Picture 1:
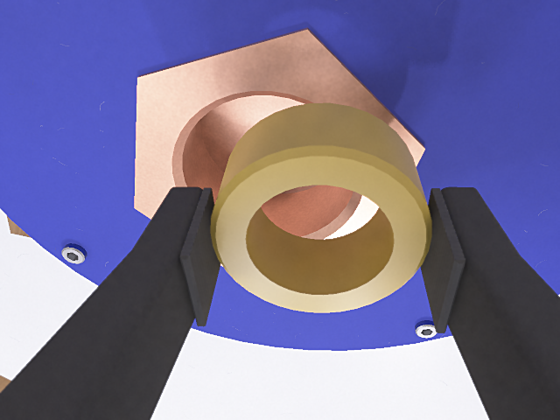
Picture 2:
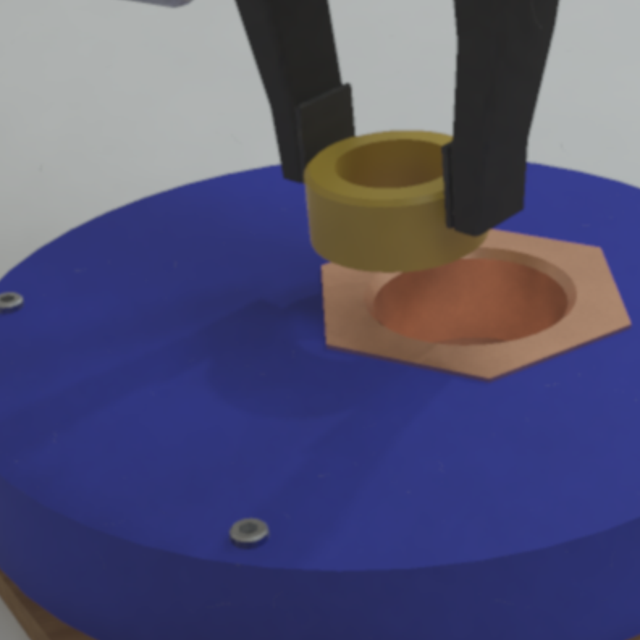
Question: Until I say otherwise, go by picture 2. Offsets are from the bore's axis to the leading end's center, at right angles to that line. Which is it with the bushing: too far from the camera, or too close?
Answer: Too far from the camera, 2.0 mm.
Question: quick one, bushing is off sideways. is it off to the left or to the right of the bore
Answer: to the left
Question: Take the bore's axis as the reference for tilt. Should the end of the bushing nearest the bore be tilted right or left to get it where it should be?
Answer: left
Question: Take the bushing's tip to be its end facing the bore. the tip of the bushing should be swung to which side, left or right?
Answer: left
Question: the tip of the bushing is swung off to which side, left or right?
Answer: right
